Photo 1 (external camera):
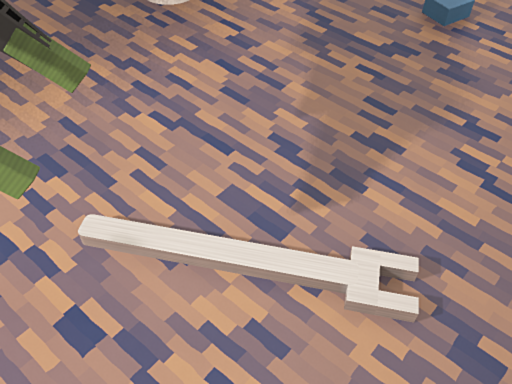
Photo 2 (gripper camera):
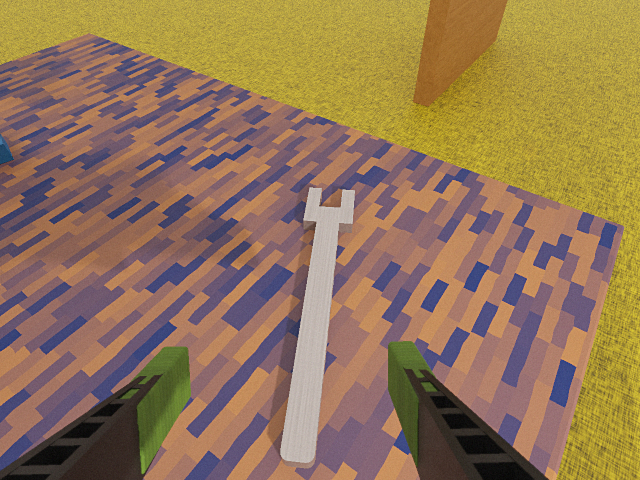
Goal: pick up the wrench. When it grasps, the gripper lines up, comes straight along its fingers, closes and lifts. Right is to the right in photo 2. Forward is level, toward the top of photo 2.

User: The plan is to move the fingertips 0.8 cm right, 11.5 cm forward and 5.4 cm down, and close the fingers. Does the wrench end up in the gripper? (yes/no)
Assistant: no

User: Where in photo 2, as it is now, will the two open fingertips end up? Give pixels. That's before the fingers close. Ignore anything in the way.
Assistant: (263, 233) and (369, 231)

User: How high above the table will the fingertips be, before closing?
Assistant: 3.4 cm

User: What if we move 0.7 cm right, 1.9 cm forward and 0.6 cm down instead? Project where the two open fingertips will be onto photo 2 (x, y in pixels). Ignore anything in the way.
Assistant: (223, 330) and (399, 326)

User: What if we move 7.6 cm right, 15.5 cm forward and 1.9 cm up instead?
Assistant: (379, 92) and (496, 89)

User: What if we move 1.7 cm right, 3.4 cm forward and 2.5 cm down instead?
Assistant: (260, 323) and (411, 319)

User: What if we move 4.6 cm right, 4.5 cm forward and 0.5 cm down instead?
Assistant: (326, 273) and (483, 269)

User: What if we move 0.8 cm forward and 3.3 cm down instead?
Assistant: (214, 388) and (376, 384)

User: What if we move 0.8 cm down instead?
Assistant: (195, 381) and (385, 377)

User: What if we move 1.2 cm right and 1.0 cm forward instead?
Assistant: (229, 344) and (417, 340)

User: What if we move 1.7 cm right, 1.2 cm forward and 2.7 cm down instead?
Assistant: (256, 371) and (419, 367)
